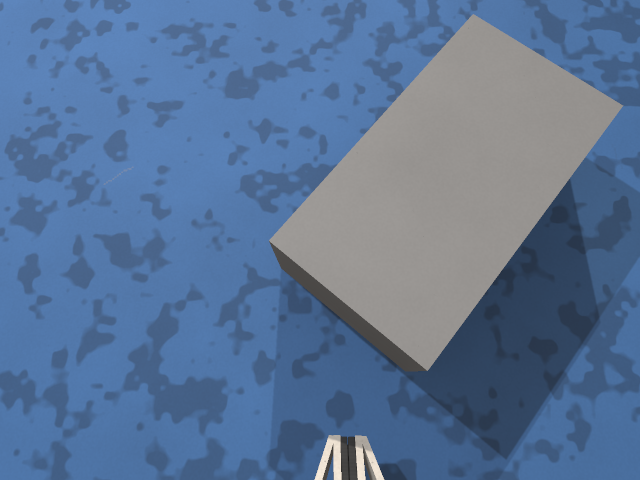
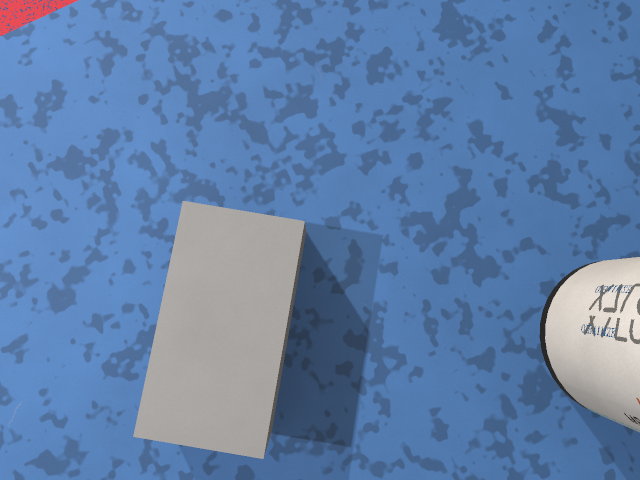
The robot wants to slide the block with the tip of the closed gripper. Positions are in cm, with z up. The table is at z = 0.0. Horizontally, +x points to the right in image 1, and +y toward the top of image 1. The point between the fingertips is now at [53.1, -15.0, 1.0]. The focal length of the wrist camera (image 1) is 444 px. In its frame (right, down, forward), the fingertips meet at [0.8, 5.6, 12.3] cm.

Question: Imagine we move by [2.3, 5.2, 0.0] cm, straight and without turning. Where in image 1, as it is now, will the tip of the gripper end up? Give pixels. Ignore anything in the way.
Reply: [418, 256]

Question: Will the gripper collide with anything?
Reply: Yes.

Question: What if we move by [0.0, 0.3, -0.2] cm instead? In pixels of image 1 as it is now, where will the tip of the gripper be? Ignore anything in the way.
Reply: [346, 427]

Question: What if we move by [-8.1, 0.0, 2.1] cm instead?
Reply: [5, 453]

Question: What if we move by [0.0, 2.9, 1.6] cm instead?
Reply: [348, 327]
